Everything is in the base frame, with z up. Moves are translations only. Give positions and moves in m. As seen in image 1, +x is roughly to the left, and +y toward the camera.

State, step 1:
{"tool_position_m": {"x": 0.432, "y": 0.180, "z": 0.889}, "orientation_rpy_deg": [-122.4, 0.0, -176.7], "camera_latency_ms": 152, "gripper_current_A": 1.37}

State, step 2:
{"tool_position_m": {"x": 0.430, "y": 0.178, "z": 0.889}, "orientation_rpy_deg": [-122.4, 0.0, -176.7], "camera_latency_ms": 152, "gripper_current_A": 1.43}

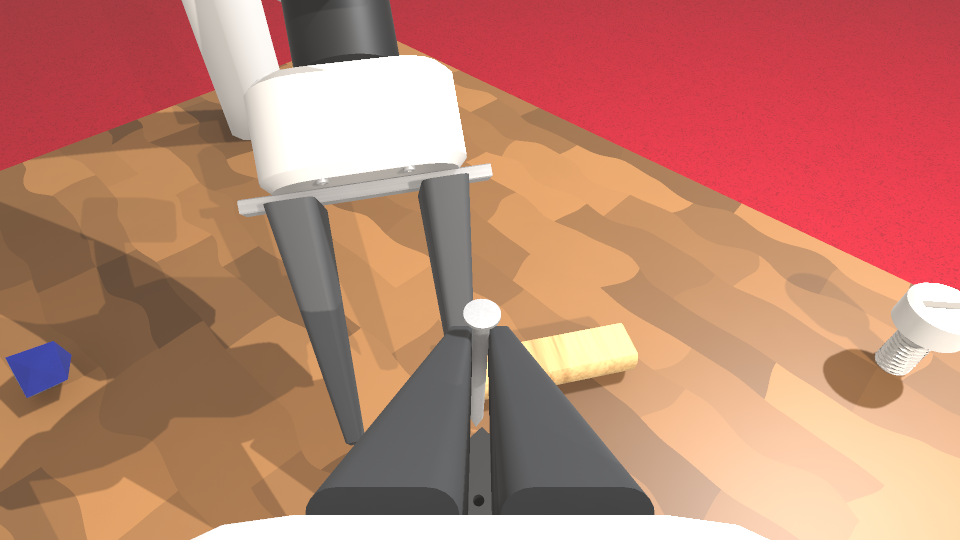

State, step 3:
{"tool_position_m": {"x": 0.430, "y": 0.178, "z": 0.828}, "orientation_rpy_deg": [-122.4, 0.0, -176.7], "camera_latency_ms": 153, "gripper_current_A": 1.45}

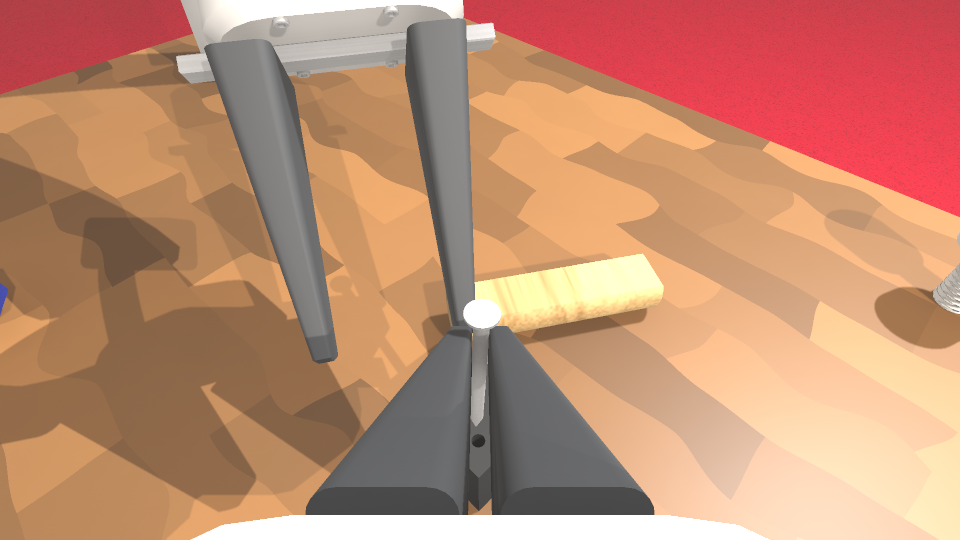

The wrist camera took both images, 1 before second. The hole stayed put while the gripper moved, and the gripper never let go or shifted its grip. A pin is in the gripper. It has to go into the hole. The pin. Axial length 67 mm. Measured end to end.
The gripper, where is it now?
{"x": 0.430, "y": 0.178, "z": 0.828}

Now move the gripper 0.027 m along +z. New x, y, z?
{"x": 0.430, "y": 0.178, "z": 0.855}
